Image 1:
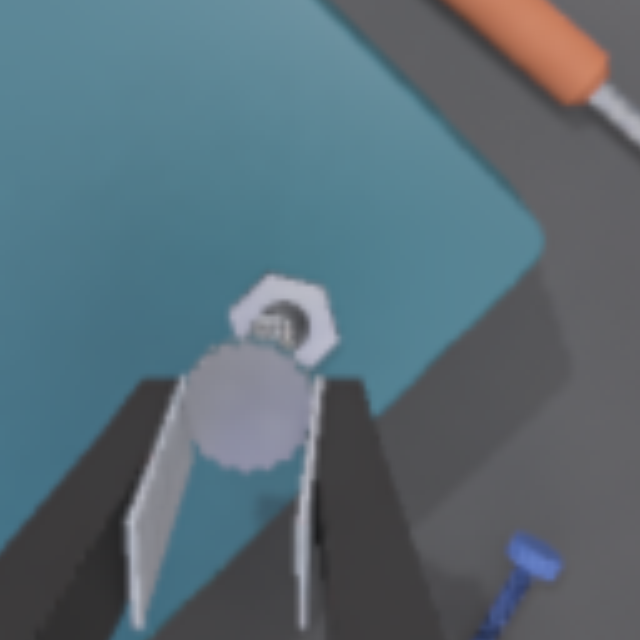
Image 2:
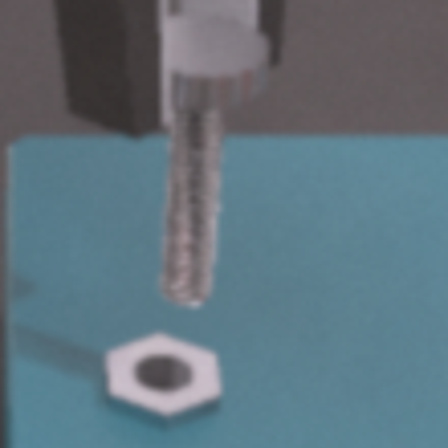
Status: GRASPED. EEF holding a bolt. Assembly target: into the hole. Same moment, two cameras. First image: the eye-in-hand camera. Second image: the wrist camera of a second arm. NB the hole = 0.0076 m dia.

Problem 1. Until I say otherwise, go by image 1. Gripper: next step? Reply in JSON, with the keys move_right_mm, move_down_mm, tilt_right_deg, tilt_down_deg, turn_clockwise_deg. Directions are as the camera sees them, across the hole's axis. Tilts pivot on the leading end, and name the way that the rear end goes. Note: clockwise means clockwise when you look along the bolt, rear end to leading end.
{"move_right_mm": 0.9, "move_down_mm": 1.9, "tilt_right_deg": 1, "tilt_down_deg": 0, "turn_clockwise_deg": 0}
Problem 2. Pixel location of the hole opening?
(283, 327)
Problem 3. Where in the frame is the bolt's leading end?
(270, 335)
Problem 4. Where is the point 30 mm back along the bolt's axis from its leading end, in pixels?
(250, 397)
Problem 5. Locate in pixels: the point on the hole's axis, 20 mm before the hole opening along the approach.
(274, 362)
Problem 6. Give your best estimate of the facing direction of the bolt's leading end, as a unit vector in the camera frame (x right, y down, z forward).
[0.00, -0.22, 0.98]
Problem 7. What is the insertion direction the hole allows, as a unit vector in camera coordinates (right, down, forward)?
[-0.01, -0.22, 0.98]
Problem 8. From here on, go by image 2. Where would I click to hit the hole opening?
(163, 373)
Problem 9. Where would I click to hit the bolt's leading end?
(185, 291)
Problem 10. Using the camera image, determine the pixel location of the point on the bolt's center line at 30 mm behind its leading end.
(201, 75)
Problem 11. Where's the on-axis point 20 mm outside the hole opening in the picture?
(170, 241)
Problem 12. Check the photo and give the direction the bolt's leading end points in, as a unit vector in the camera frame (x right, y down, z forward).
[0.05, 0.85, 0.52]
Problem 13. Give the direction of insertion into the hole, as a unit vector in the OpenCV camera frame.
[0.05, 0.85, 0.53]
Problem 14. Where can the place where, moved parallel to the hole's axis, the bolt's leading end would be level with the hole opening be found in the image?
(180, 377)
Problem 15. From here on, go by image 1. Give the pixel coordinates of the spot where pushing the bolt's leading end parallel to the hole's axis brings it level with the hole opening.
(276, 313)
